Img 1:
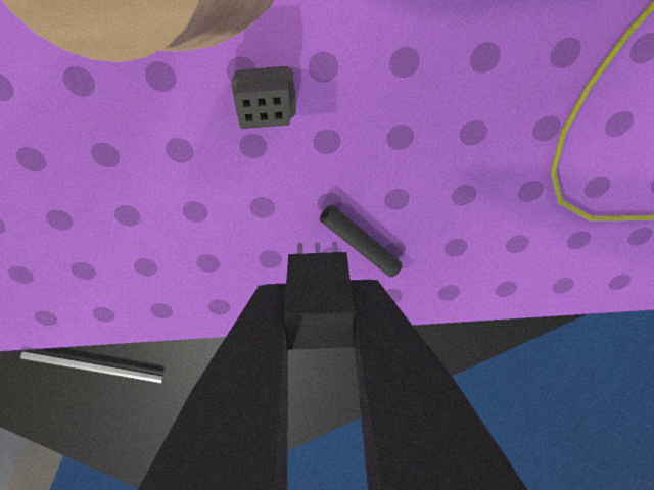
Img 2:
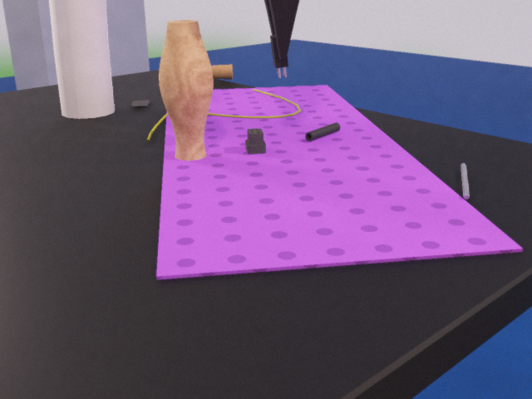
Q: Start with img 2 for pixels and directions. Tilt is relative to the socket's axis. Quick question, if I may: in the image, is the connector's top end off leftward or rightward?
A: It is off 7° leftward.
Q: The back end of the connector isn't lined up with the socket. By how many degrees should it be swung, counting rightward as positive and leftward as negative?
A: +7°
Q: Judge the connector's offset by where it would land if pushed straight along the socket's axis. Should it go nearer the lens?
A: Yes
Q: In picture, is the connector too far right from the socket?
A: Yes
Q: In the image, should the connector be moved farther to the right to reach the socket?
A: No
